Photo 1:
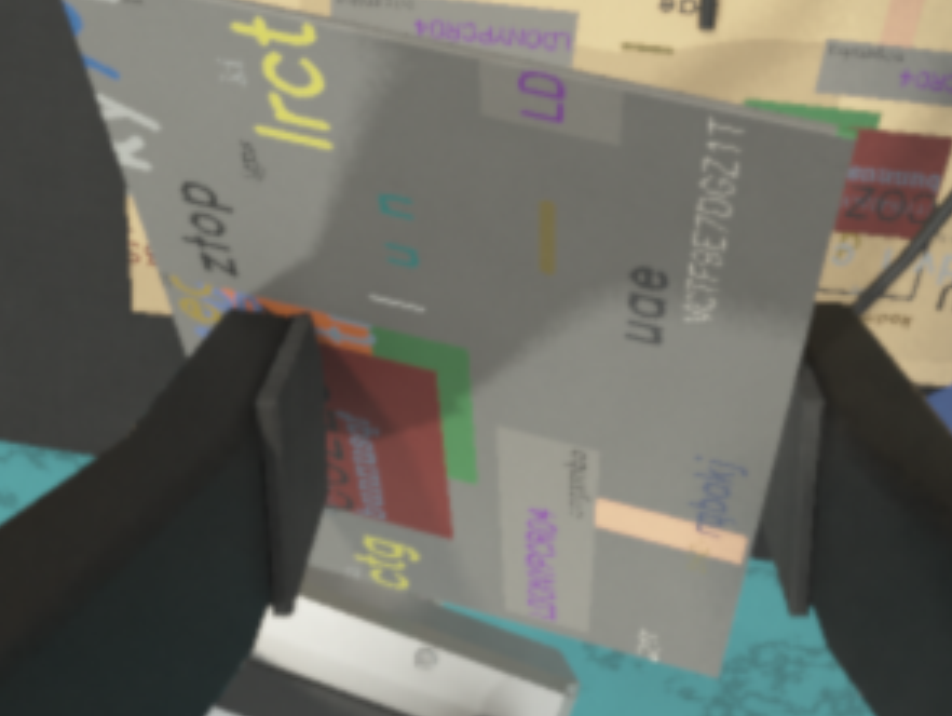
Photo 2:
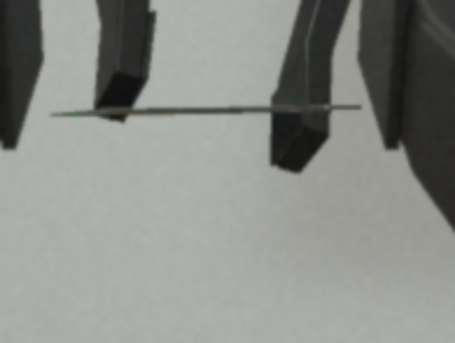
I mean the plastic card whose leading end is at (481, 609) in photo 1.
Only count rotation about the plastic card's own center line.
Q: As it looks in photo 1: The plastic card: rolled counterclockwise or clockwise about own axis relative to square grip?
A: clockwise
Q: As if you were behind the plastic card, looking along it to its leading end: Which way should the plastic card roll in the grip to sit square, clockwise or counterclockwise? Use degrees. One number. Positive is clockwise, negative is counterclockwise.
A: -17
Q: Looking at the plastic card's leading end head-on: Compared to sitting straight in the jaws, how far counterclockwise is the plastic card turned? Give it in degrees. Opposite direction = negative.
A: 17
